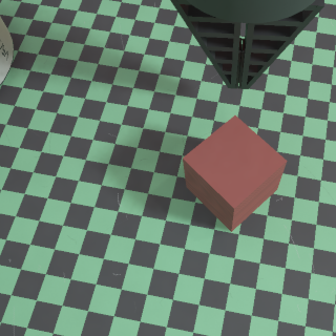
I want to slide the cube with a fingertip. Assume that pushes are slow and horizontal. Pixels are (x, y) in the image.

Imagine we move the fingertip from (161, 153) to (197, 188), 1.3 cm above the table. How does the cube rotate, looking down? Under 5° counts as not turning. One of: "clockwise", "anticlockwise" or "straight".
anticlockwise
